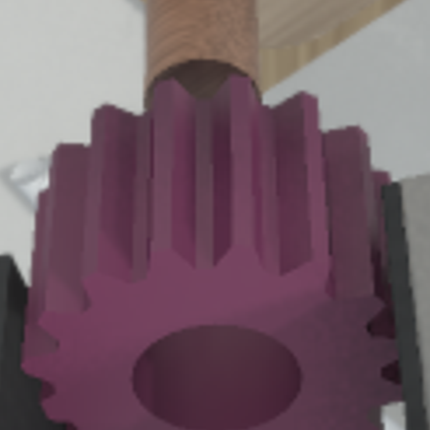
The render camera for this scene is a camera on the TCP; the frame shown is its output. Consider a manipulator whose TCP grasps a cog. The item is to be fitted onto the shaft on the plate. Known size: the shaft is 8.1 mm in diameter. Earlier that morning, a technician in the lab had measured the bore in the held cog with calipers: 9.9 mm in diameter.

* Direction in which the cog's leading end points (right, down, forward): [0.01, -0.74, 0.67]
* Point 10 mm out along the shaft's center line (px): (203, 207)
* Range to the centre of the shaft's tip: 11.5 cm
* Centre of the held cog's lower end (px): (215, 212)
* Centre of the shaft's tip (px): (202, 104)
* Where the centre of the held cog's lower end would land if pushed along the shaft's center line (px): (213, 105)
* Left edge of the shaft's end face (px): (143, 105)
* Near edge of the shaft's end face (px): (201, 58)
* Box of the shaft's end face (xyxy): [143, 58, 261, 148]
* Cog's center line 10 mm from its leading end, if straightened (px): (217, 329)
